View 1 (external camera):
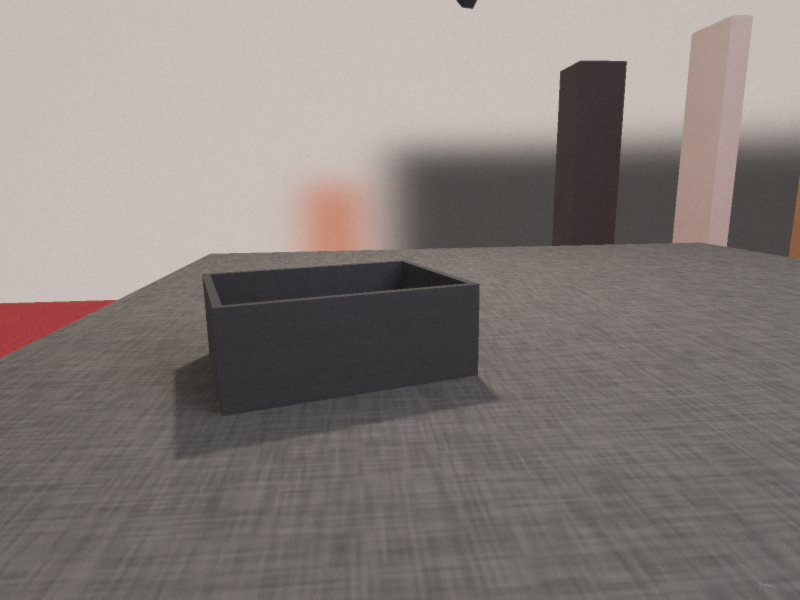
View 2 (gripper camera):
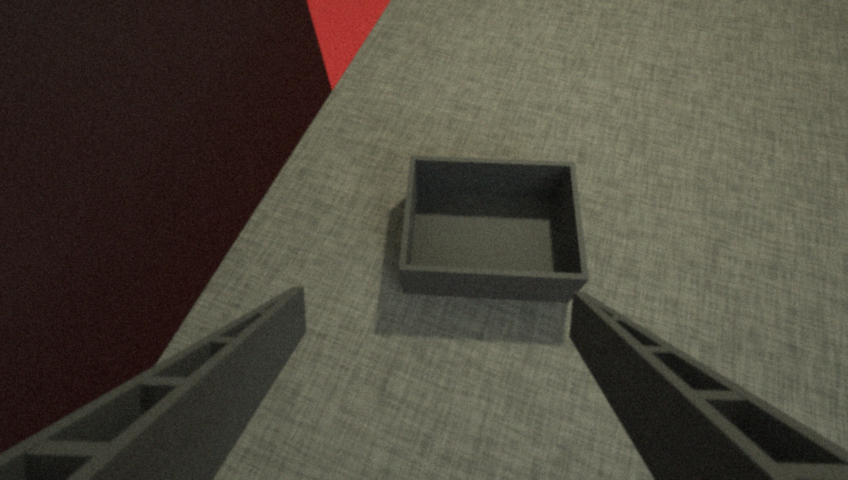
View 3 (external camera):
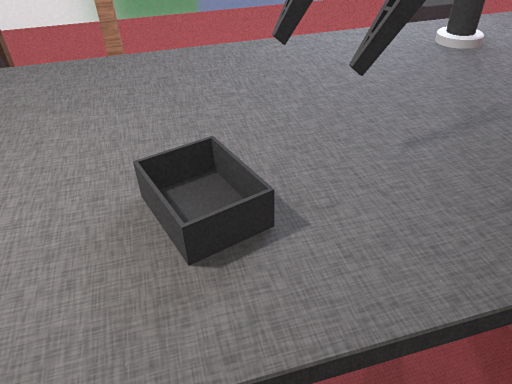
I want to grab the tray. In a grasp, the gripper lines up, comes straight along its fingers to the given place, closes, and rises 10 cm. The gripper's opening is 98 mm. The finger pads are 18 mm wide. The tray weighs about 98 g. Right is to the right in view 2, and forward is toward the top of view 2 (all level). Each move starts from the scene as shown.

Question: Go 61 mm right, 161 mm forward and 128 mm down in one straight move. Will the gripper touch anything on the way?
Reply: Yes

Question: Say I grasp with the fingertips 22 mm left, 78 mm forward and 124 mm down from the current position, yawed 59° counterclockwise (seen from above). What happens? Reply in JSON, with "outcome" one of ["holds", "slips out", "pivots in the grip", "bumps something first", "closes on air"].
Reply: {"outcome": "holds"}

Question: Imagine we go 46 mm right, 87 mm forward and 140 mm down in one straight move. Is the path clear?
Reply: No

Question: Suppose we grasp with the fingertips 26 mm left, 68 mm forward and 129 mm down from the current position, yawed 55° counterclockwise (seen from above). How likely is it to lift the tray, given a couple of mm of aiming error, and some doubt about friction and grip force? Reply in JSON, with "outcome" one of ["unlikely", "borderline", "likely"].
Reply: {"outcome": "likely"}

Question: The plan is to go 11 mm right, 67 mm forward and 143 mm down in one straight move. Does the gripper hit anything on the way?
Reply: Yes.

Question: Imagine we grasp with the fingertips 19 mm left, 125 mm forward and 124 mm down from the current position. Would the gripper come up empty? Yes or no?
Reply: No

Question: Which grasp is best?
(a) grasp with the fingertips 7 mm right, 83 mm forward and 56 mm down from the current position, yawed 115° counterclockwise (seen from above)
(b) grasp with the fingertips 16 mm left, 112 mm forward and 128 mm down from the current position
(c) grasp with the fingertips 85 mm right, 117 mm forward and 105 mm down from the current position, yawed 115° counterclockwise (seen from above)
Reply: (b)

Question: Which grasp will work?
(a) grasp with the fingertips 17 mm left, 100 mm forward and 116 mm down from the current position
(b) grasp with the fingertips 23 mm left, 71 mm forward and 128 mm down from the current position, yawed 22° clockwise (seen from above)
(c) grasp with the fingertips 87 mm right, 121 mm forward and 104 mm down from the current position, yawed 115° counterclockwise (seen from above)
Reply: (a)

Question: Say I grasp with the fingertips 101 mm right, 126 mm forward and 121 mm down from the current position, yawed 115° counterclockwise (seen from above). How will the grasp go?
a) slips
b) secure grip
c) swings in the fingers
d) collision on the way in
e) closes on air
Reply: a

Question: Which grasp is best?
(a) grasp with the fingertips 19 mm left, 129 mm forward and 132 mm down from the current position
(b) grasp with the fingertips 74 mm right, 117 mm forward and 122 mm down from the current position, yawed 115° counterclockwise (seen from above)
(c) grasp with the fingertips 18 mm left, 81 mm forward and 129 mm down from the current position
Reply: (a)
